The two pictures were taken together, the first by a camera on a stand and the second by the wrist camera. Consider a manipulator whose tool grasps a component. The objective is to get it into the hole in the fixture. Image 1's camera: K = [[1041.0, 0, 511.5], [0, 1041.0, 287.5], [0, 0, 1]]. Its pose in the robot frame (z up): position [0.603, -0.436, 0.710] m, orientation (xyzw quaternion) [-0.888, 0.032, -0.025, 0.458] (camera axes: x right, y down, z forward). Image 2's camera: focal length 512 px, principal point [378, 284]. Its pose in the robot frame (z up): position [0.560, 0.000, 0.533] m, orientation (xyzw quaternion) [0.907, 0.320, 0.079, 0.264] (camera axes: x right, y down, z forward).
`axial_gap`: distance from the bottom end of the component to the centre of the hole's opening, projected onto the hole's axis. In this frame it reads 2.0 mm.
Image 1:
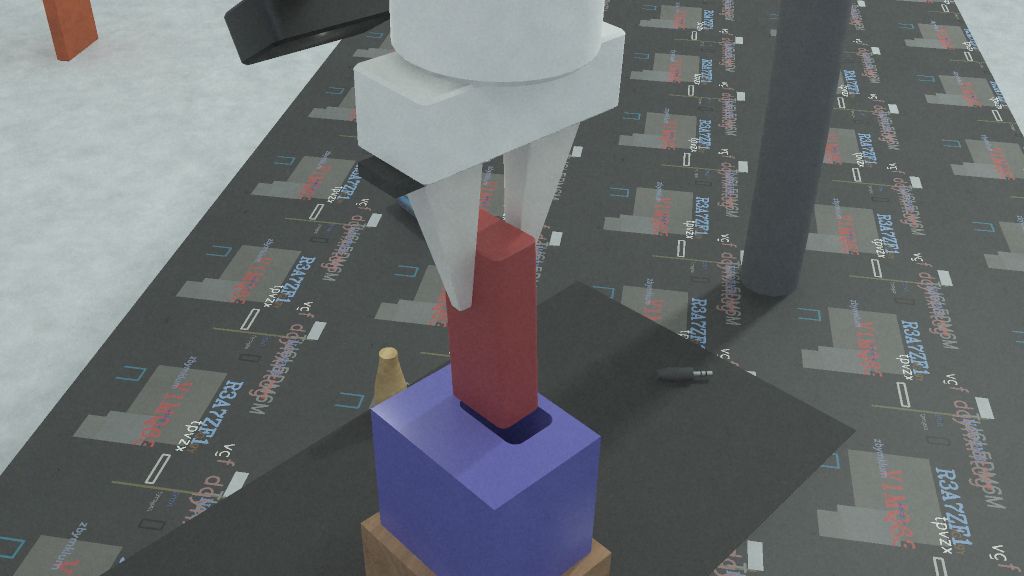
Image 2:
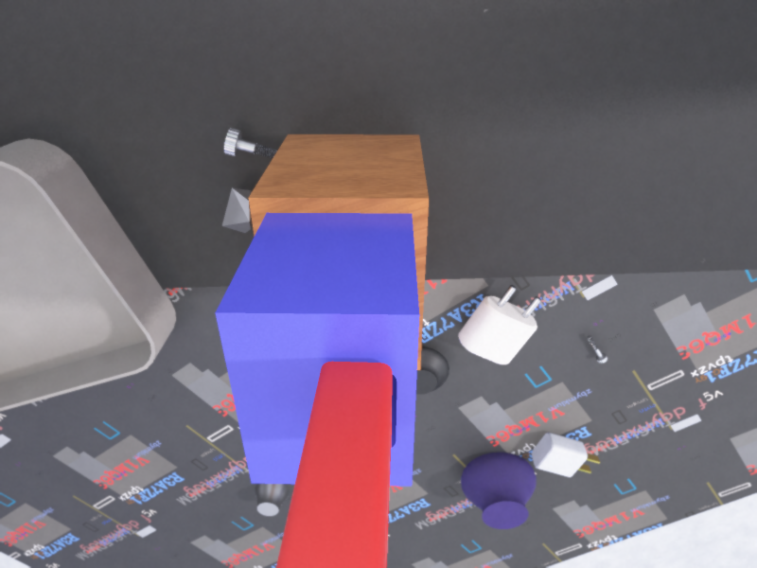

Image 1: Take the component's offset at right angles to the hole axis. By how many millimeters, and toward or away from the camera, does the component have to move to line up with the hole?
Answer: 4.8 mm toward the camera.
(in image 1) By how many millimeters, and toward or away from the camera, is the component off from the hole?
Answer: 4.8 mm away from the camera.
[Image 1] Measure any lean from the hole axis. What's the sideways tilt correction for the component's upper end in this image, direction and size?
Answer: Right, 2°
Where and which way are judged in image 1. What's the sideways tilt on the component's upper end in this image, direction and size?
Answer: Left, 2°
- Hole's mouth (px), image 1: [505, 411]
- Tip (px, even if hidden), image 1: [495, 400]
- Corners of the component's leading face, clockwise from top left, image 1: [451, 393], [487, 371], [539, 406], [503, 430]
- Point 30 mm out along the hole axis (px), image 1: [506, 356]
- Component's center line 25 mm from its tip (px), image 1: [493, 354]
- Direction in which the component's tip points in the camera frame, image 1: [0.02, 0.82, 0.57]
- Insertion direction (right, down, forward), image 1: [-0.01, 0.81, 0.58]
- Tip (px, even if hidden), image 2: [357, 402]
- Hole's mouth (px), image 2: [358, 412]
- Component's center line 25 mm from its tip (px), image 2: [350, 464]
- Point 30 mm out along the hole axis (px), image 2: [352, 490]
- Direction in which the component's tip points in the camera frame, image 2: [0.05, -0.50, 0.86]
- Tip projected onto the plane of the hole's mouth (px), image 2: [358, 397]
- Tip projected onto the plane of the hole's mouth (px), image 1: [495, 403]
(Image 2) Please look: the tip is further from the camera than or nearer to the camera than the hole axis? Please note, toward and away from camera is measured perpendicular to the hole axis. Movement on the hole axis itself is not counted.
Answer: Nearer
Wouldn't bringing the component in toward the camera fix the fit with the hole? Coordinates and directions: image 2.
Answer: No
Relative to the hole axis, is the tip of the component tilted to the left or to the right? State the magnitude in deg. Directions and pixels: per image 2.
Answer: 2° right
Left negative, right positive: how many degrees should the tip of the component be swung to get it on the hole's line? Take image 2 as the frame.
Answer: -2°
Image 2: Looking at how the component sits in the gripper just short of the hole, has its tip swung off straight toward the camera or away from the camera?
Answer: Its tip has swung 2° away from the camera.
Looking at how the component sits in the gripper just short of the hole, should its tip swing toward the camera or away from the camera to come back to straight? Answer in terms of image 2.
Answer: Its tip should swing 2° toward the camera.
